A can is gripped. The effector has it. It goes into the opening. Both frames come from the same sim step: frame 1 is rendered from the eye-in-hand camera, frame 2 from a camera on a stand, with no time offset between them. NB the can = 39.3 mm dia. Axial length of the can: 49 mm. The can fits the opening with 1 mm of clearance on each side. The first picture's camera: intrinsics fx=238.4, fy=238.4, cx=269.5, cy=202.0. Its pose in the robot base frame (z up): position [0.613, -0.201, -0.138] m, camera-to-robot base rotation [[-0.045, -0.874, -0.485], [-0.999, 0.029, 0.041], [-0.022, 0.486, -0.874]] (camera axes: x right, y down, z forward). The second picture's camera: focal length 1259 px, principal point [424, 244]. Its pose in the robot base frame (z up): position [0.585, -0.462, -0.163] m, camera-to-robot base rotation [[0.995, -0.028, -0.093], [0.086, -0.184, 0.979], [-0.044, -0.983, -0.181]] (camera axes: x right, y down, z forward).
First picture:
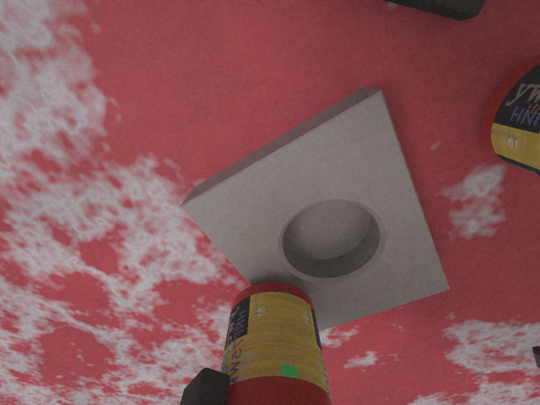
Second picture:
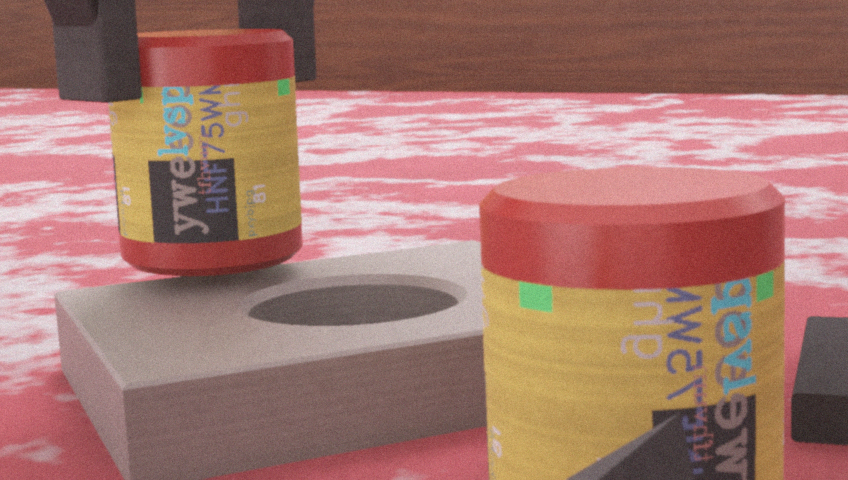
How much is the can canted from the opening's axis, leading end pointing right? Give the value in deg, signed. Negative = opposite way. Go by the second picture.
-1
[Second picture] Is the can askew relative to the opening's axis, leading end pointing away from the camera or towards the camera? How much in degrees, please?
Away, 1°
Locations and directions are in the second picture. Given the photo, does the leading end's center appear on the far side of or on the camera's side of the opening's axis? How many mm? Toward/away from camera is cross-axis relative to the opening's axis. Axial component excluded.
Far side, 33 mm
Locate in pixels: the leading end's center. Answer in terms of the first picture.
[272, 308]
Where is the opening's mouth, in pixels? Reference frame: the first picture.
[331, 246]
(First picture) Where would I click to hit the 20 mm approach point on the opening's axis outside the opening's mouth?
[342, 283]
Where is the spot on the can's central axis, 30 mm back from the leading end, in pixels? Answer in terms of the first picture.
[273, 378]
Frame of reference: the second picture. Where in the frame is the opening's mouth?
[352, 297]
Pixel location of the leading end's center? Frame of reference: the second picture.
[213, 257]
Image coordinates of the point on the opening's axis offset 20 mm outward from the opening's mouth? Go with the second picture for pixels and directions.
[347, 197]
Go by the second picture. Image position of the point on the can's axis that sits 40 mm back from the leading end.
[201, 73]
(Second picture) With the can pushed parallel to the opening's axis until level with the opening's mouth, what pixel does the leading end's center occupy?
[214, 274]
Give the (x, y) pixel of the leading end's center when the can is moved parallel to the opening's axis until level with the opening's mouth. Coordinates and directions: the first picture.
[272, 301]
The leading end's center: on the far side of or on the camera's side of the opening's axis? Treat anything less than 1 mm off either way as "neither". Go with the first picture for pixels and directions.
Far side
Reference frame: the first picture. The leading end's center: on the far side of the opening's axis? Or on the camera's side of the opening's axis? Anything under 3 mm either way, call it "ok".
Far side
